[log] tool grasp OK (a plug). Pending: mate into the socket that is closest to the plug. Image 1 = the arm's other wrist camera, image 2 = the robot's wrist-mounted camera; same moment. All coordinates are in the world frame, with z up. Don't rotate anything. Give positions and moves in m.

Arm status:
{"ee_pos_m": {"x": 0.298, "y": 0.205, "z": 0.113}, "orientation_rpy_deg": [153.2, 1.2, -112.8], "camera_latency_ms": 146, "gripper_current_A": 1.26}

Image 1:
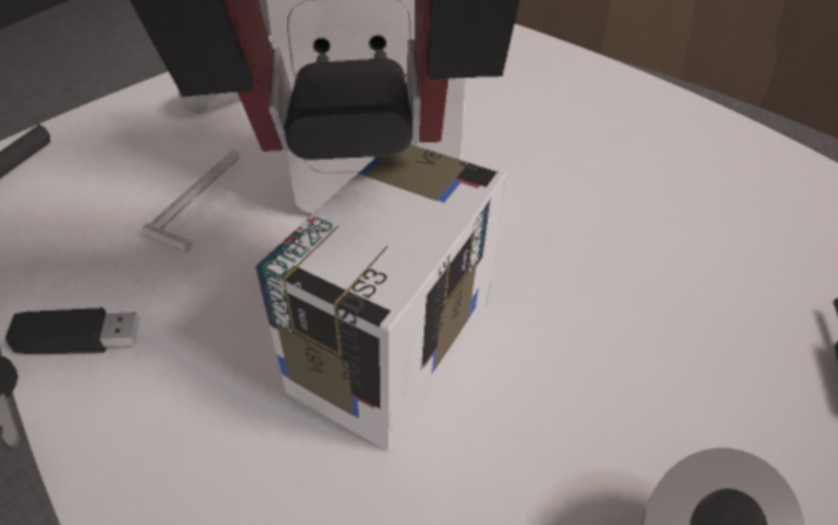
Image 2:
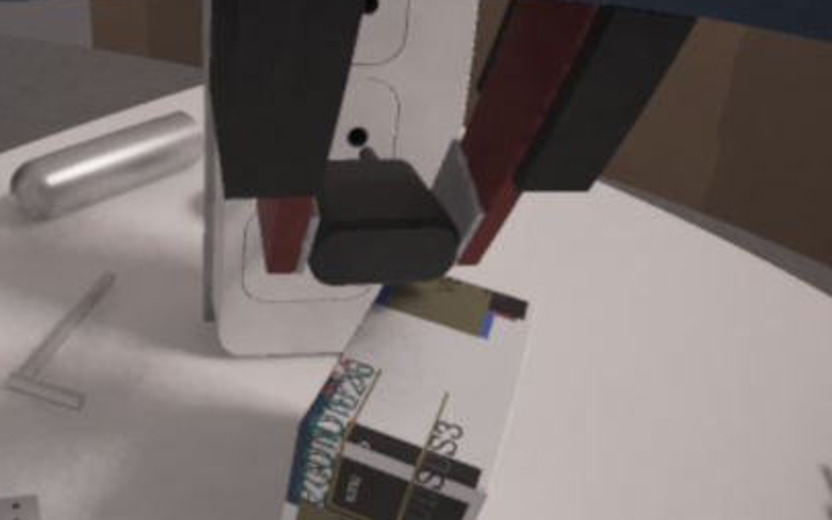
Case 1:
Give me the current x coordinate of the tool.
0.298 m
